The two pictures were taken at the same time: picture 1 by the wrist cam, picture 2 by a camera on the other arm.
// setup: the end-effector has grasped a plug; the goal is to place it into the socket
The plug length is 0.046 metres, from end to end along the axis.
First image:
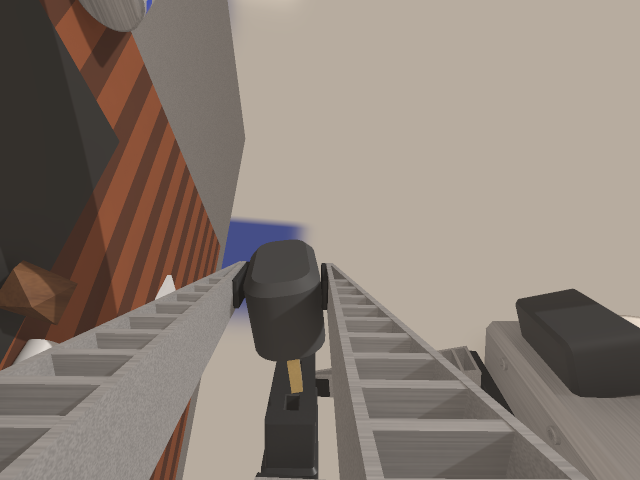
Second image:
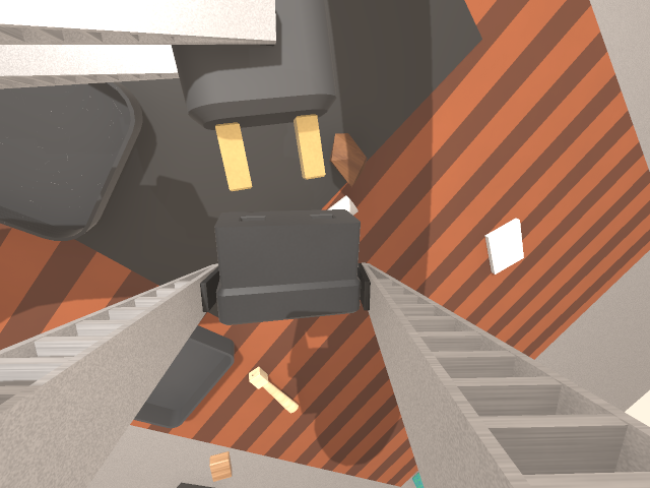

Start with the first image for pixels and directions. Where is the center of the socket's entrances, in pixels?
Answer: (294, 381)
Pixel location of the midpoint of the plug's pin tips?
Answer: (296, 363)
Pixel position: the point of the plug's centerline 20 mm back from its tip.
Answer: (290, 321)
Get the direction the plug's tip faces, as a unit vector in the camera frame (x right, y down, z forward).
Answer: [0.08, 0.93, 0.36]
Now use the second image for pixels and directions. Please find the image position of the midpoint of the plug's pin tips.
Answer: (278, 183)
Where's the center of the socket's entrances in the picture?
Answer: (288, 217)
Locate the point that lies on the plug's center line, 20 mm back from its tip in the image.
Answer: (265, 111)
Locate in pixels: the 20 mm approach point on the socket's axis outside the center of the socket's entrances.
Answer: (287, 150)
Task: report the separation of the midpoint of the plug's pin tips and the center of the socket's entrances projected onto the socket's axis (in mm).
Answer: 10.6
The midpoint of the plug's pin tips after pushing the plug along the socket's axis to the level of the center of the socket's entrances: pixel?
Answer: (279, 218)
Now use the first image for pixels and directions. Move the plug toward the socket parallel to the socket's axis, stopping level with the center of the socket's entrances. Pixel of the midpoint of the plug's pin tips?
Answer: (295, 386)
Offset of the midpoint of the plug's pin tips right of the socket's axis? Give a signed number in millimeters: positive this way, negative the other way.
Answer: 0.8
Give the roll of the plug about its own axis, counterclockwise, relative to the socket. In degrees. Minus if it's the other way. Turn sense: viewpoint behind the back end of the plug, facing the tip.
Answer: 5.2
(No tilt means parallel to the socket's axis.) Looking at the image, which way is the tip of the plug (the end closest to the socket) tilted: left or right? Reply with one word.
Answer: right
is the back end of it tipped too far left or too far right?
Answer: left
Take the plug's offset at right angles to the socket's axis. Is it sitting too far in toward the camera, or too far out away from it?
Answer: Too far in toward the camera
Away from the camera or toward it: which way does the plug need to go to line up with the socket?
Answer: away
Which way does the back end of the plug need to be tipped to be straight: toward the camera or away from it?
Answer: The back end needs to be tipped away from the camera.
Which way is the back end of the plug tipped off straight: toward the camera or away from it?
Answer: The back end is tipped toward the camera.
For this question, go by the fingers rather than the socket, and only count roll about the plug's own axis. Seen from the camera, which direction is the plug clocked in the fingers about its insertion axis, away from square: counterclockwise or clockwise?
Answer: counterclockwise
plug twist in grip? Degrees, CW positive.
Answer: -5.7°
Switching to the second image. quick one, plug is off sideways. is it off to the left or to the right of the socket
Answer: to the left
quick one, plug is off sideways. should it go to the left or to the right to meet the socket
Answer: to the right
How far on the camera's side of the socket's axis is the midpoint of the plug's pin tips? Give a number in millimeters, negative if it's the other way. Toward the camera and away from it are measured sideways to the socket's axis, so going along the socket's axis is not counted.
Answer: 1.1
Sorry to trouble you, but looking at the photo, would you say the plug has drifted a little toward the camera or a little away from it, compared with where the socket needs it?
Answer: toward
